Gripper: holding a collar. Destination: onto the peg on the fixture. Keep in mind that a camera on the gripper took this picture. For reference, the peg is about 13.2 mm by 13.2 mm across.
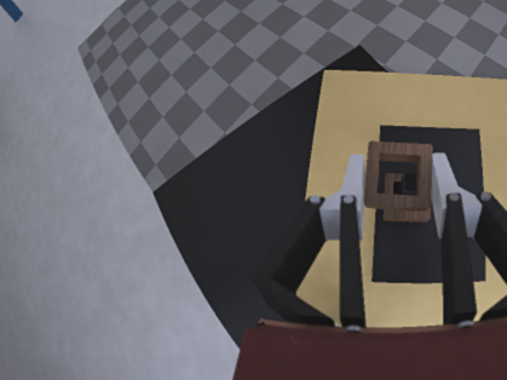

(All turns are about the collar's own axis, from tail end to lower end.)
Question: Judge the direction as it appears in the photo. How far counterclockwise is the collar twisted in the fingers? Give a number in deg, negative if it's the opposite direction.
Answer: -4

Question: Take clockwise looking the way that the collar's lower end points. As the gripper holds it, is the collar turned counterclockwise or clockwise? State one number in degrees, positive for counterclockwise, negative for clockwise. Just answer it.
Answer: -4

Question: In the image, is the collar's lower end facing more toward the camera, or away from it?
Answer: away

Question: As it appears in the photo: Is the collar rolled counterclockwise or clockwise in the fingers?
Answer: clockwise
